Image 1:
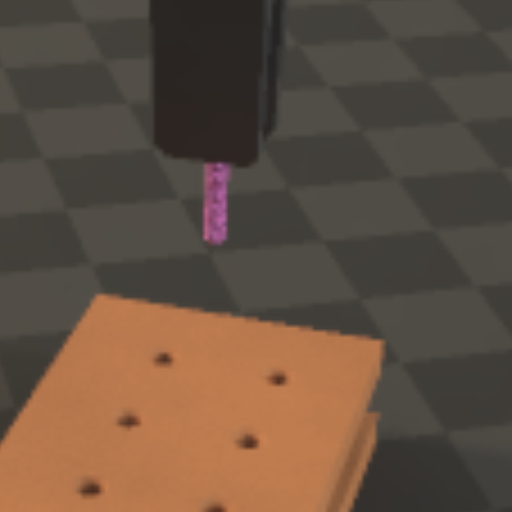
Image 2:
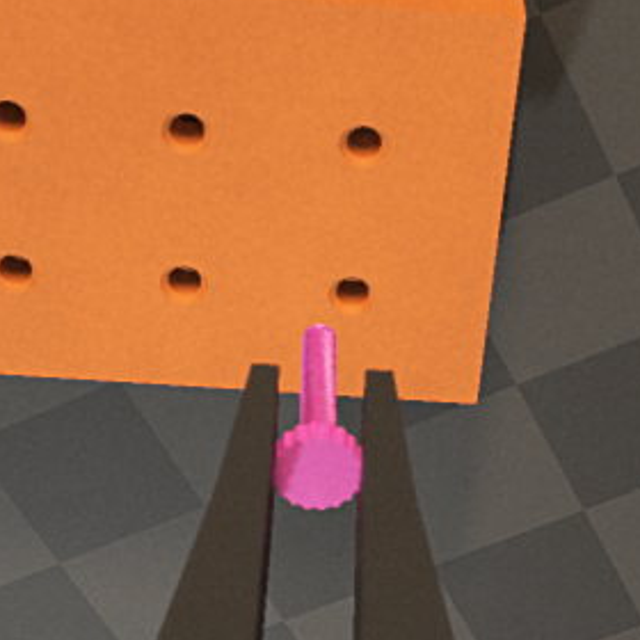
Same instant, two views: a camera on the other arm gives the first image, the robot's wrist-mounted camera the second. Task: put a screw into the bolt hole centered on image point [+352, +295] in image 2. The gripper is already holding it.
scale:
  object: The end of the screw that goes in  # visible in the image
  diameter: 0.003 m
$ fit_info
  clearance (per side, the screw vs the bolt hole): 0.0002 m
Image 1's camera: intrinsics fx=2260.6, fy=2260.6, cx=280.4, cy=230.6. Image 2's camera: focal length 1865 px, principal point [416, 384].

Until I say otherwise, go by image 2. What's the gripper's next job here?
Move the screw 0.29 cm to the right and 0.91 cm away from the viewer. Then slide it straight in.
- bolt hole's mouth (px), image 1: [277, 375]
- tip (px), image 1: [214, 237]
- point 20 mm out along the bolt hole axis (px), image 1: [284, 249]
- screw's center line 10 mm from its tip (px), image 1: [217, 170]
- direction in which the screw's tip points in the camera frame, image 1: [-0.05, 0.89, 0.45]
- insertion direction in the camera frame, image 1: [-0.05, 0.88, 0.47]
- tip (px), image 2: [319, 337]
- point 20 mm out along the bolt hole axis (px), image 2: [348, 411]
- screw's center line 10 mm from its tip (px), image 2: [318, 403]
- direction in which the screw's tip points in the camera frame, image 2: [-0.03, -0.57, 0.82]
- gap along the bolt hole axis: 2.19 cm
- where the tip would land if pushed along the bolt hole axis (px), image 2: [326, 213]
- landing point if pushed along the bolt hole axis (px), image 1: [209, 375]

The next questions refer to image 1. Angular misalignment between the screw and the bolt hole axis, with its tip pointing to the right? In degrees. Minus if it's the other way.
0
